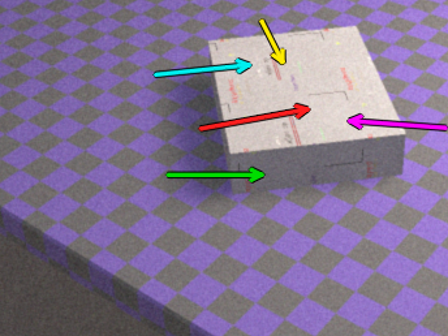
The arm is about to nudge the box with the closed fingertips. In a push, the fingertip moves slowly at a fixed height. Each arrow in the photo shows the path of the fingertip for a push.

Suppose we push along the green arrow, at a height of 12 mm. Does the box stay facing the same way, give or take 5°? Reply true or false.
false
